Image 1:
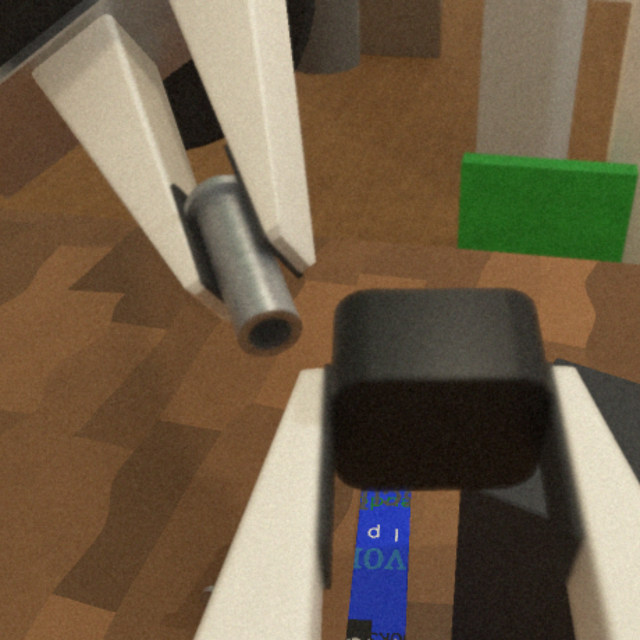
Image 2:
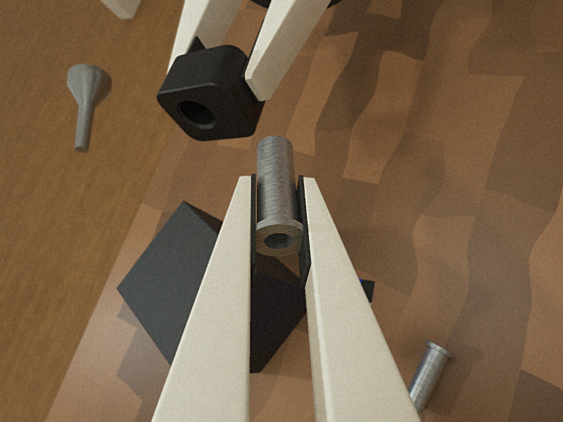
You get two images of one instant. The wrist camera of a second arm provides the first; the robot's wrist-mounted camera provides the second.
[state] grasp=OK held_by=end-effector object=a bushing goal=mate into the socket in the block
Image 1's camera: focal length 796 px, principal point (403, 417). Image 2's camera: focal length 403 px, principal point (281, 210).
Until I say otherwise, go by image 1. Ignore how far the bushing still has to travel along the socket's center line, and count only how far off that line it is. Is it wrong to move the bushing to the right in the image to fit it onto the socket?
No
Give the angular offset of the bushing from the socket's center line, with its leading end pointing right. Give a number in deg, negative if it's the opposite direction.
+19
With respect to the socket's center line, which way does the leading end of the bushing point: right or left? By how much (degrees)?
19° right
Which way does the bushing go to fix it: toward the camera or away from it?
Toward the camera, 8.6 mm.
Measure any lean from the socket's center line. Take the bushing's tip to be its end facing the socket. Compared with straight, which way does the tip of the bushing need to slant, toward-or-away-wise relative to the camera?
Toward the camera
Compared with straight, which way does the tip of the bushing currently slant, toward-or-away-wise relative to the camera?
Away from the camera
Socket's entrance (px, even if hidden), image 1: (455, 345)
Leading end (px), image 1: (270, 333)
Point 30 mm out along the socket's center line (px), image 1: (443, 215)
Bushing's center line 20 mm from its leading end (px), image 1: (240, 251)
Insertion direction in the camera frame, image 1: [0.03, 0.78, -0.63]
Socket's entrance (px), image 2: (196, 115)
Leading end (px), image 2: (274, 149)
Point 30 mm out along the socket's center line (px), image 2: (161, 194)
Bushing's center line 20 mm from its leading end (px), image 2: (276, 202)
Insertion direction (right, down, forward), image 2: [0.24, -0.87, 0.44]
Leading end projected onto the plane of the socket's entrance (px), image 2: (283, 122)
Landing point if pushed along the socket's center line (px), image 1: (265, 381)
